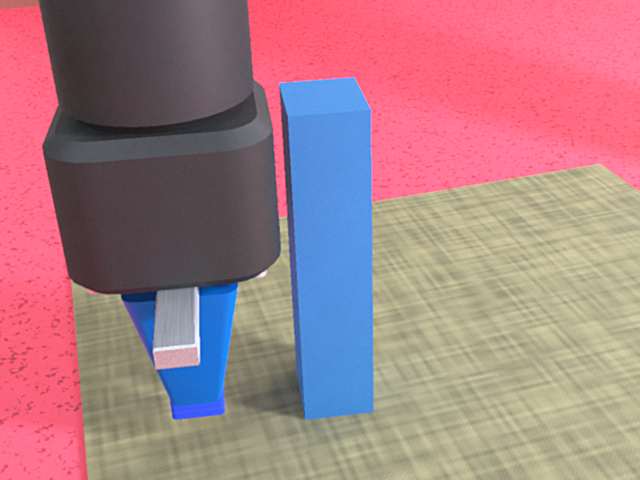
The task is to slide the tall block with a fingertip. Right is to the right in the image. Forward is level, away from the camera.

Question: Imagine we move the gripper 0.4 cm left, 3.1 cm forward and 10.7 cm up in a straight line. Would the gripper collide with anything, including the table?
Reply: No.
